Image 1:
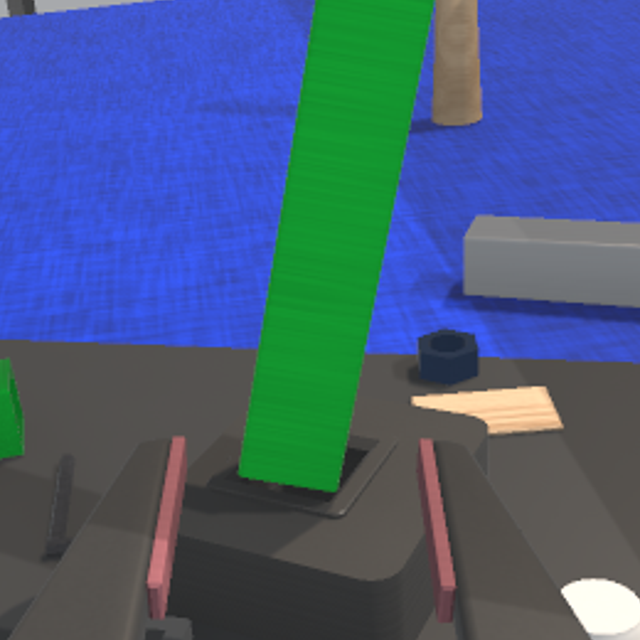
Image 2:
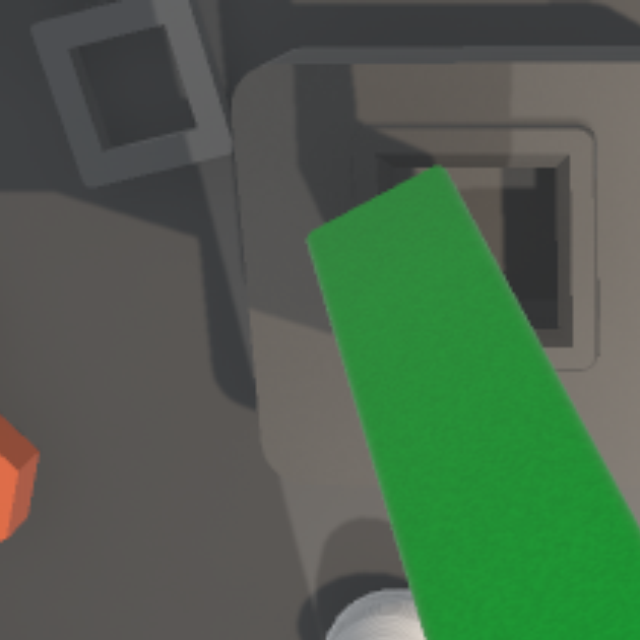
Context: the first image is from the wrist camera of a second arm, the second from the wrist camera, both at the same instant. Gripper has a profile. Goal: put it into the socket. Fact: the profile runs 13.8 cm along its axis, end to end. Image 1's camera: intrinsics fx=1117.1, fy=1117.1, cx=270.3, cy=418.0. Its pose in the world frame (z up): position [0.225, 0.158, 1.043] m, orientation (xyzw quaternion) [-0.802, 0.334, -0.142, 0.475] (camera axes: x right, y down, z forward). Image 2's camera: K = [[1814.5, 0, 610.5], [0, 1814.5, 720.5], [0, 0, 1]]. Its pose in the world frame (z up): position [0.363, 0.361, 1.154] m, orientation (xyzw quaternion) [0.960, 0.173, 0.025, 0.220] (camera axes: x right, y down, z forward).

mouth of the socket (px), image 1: (303, 459)
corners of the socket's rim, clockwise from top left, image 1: (282, 426), (368, 443), (327, 495), (237, 476)
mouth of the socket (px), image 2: (476, 252)
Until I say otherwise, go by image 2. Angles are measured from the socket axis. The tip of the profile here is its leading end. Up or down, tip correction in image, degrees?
Down 8°
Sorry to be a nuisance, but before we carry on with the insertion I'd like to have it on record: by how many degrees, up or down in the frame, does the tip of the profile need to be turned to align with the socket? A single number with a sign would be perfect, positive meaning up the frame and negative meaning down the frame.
-8°
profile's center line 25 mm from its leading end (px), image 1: (309, 349)
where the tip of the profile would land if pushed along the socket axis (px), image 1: (290, 481)
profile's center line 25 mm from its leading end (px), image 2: (439, 338)
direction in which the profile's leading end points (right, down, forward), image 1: [-0.16, 0.92, 0.35]
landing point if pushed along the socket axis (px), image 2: (412, 260)
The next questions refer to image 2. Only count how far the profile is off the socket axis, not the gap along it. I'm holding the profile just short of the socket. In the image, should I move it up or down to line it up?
up
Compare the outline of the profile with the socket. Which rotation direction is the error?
Counterclockwise
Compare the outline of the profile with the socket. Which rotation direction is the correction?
Clockwise
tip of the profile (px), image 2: (408, 266)
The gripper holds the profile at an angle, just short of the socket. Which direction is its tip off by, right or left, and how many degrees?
Left, 15 degrees
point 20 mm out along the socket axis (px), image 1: (296, 377)
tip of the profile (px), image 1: (288, 464)
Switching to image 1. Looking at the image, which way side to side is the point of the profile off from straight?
Left
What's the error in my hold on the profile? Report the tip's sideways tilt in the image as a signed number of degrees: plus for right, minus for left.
-14°
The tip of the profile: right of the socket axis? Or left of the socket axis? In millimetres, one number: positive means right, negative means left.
-3
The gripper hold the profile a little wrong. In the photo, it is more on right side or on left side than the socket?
Left side
